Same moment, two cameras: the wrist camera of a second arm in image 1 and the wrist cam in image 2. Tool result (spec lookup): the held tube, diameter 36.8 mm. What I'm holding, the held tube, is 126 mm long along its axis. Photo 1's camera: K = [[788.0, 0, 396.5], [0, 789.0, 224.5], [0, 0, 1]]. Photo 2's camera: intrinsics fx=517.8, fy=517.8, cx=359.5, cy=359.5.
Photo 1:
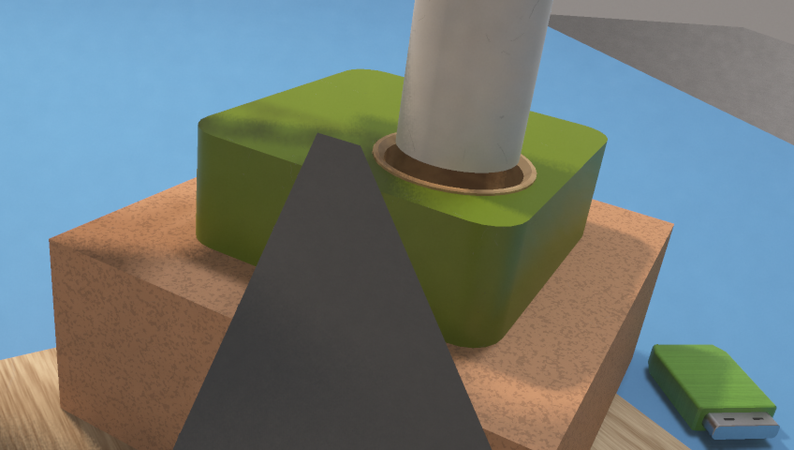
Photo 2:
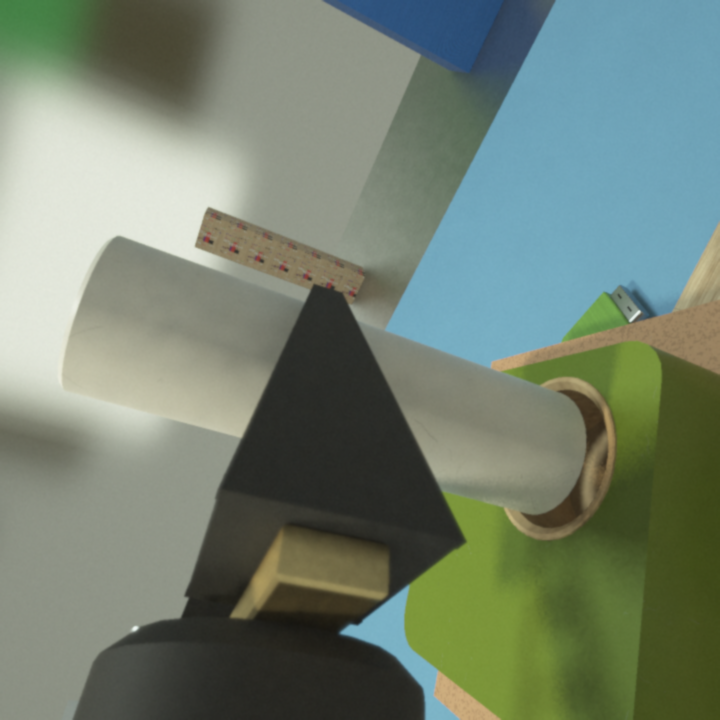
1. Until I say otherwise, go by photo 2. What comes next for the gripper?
It's lined up and straight, so push it straight in.

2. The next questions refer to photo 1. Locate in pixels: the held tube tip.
(457, 148)

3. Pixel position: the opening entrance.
(454, 157)

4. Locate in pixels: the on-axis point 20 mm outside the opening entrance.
(466, 92)

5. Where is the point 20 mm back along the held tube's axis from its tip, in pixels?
(469, 82)

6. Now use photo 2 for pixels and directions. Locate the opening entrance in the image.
(547, 454)

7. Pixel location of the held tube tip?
(538, 451)

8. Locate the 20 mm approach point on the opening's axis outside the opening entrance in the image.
(491, 437)

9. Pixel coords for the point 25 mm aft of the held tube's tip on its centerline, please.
(467, 429)

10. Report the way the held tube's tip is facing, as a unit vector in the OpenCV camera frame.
[0.91, 0.30, 0.30]

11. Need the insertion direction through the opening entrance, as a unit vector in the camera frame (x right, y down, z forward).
[0.91, 0.30, 0.30]

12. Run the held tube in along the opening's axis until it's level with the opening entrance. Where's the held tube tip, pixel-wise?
(547, 453)

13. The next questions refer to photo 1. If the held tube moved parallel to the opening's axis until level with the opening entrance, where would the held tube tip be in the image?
(455, 158)

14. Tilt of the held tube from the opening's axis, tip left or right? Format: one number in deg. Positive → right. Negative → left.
0
